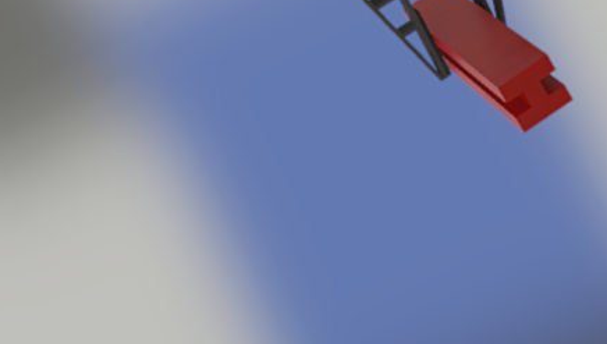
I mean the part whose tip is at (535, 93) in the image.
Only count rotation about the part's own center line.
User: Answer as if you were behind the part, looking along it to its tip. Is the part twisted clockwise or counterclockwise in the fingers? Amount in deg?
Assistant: clockwise, 3°
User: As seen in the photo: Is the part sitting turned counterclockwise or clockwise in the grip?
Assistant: counterclockwise
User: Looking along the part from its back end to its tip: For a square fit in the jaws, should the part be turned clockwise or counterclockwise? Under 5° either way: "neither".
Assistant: neither
